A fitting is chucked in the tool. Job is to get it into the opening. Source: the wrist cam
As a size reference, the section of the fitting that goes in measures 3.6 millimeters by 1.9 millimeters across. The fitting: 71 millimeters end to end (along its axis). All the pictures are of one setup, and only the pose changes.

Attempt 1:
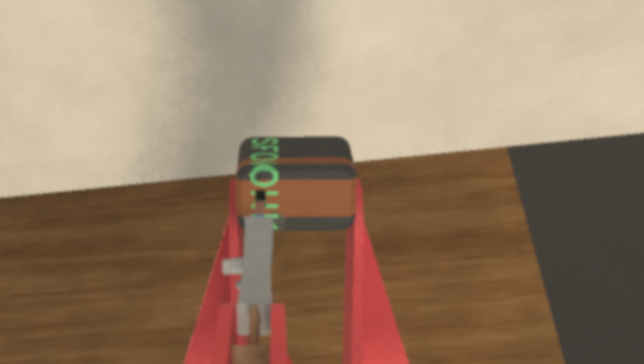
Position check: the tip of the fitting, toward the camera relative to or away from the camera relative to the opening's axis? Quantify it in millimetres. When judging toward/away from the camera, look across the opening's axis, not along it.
0.0 mm
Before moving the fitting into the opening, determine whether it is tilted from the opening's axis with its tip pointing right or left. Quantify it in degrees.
0.0 degrees
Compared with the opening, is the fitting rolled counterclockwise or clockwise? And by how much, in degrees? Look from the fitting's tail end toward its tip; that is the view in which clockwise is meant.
0.0 degrees
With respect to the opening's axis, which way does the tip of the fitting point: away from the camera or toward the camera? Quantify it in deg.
0.0 degrees
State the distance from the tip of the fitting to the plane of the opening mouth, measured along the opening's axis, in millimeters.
5.0 mm

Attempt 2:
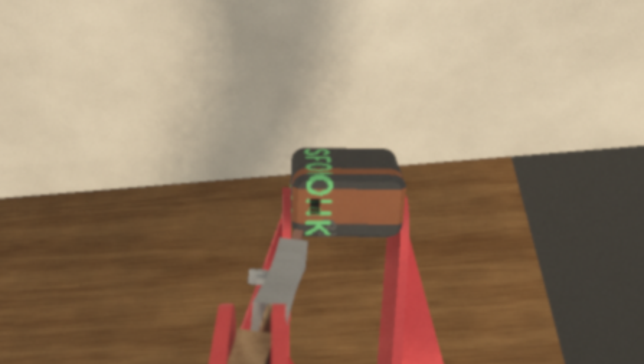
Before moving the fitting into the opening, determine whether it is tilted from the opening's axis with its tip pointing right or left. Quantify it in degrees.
right, 7.3 degrees
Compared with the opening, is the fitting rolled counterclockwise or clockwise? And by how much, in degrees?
clockwise, 3.7 degrees
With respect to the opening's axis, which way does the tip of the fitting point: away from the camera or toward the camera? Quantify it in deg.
away, 9.2 degrees
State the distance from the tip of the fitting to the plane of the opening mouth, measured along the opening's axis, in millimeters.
15.5 mm

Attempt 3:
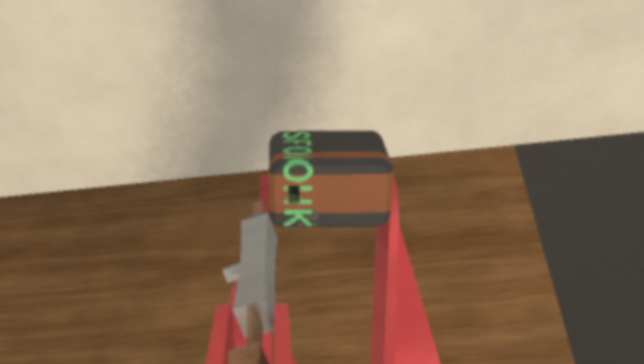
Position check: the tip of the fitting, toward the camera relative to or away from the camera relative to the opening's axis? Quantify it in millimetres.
away, 3.0 mm
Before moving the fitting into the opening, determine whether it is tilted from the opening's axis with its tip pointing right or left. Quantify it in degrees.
right, 0.1 degrees
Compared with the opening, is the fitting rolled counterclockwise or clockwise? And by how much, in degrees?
counterclockwise, 17.9 degrees
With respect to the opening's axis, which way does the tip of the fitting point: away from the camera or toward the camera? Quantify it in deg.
0.0 degrees
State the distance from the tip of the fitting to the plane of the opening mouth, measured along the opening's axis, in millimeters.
0.8 mm

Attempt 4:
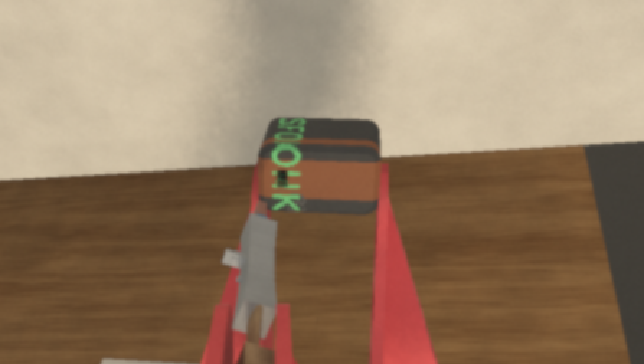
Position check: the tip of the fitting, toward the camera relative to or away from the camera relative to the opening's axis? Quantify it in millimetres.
away, 5.5 mm
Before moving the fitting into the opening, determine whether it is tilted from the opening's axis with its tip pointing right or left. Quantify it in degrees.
left, 6.0 degrees
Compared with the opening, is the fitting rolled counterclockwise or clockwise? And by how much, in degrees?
clockwise, 21.0 degrees
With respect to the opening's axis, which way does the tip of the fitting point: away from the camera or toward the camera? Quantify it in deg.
away, 1.9 degrees
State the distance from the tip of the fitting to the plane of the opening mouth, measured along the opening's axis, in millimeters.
5.8 mm

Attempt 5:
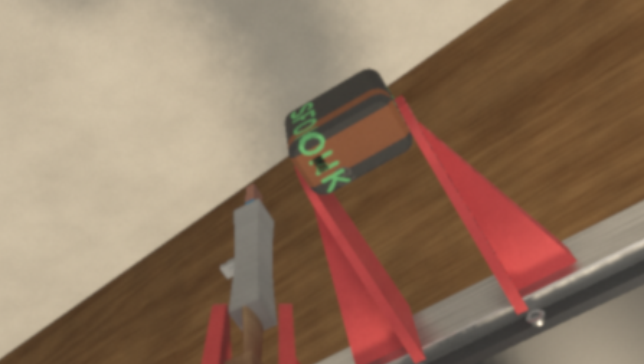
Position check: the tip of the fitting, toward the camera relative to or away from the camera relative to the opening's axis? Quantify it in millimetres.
toward, 3.3 mm
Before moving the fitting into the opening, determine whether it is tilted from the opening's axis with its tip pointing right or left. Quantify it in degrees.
right, 1.4 degrees
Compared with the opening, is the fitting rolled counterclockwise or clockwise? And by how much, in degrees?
clockwise, 2.0 degrees
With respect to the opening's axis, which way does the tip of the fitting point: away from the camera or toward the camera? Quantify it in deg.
toward, 1.4 degrees
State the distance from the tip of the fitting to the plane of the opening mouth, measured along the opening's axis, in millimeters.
15.7 mm

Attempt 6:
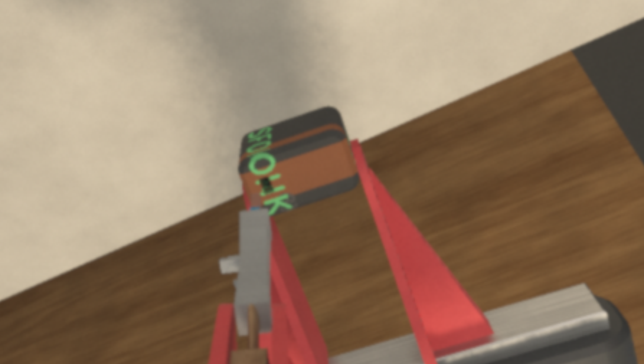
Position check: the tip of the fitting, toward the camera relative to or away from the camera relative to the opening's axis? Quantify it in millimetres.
toward, 4.1 mm
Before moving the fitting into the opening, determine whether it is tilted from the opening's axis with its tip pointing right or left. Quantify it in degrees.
left, 0.9 degrees
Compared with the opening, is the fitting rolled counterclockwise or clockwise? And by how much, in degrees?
clockwise, 13.0 degrees
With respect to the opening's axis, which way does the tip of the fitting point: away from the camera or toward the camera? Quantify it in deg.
toward, 2.6 degrees
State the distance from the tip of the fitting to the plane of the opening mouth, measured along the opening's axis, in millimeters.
17.2 mm
